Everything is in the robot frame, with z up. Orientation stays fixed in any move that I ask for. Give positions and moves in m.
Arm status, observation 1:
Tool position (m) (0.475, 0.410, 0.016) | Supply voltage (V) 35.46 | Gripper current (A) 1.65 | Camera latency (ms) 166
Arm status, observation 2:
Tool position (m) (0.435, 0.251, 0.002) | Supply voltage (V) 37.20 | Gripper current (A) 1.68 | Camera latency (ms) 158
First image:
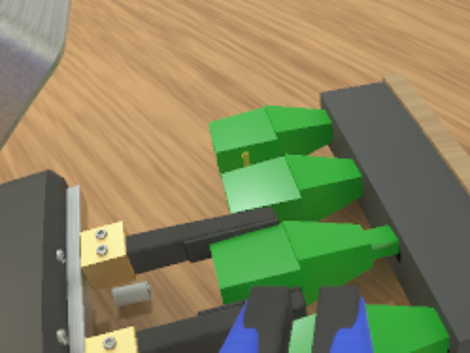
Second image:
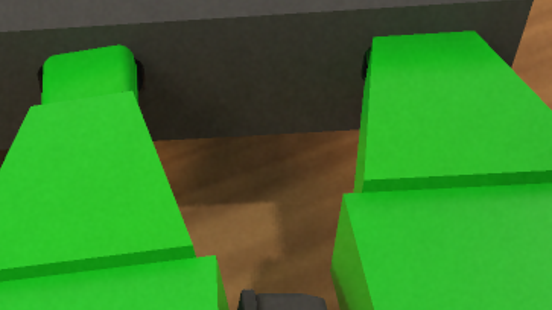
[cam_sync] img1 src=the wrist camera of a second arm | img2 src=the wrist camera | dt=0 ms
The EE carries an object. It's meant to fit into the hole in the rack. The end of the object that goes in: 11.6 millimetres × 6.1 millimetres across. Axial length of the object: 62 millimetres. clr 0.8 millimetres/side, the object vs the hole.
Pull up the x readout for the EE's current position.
0.435 m

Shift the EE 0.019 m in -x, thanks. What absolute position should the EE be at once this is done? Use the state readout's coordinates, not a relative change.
(0.416, 0.251, 0.002)

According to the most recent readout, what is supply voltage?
37.20 V
